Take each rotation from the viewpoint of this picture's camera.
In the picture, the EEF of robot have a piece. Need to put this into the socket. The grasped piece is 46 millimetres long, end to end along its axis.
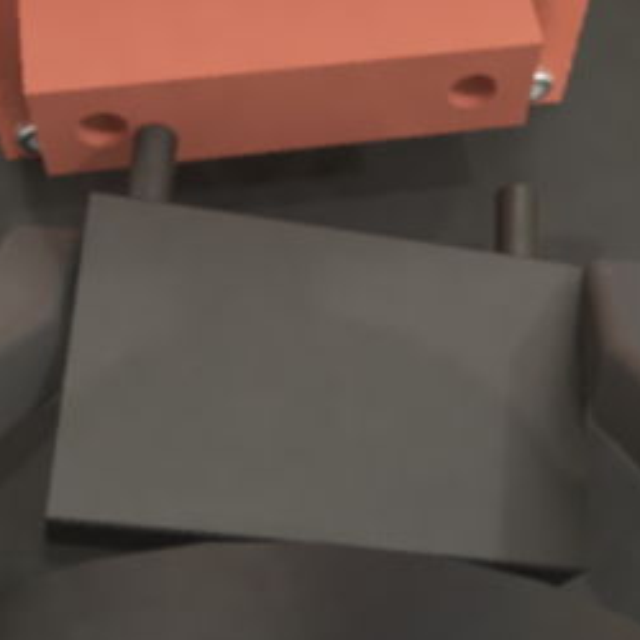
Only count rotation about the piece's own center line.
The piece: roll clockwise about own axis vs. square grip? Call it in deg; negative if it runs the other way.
11
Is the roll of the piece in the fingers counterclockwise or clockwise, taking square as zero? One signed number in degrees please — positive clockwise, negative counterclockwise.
11
